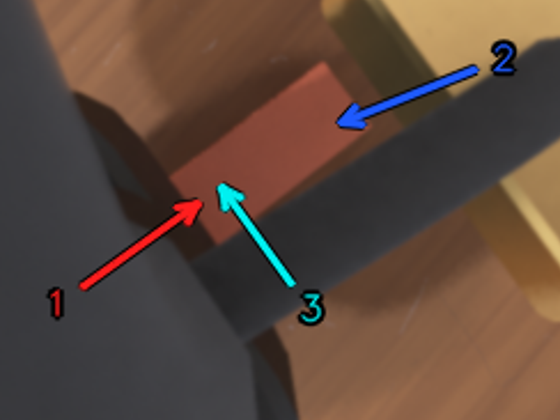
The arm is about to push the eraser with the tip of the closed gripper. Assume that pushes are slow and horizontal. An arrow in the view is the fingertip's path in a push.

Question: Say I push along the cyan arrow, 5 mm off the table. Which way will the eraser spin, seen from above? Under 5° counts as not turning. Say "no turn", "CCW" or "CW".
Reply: CW

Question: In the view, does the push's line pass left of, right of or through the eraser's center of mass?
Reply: Left of it

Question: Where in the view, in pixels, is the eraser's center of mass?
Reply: [267, 153]

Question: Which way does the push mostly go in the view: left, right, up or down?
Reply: up

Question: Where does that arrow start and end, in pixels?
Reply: From [291, 283] to [222, 188]
